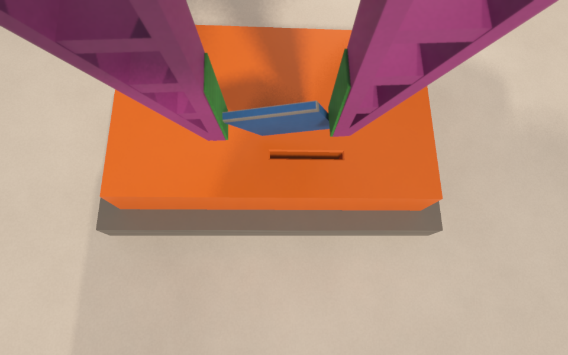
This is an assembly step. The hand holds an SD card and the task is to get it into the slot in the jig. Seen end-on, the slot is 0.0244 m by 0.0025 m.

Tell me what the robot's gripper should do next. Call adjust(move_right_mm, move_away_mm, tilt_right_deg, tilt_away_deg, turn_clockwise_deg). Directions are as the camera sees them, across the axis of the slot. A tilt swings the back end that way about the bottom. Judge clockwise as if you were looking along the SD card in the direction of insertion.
adjust(4.7, -4.3, 14, 21, 2)
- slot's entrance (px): x=306, y=154
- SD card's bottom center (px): x=298, y=128
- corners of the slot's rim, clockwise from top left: x=269, y=150, x=342, y=151, x=343, y=158, x=269, y=157
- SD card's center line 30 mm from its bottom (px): x=268, y=112
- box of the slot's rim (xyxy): [269, 150, 343, 158]
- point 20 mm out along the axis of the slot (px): x=314, y=129
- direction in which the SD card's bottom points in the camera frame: [0.26, 0.00, 0.96]
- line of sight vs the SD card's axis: 16°
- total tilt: 25°
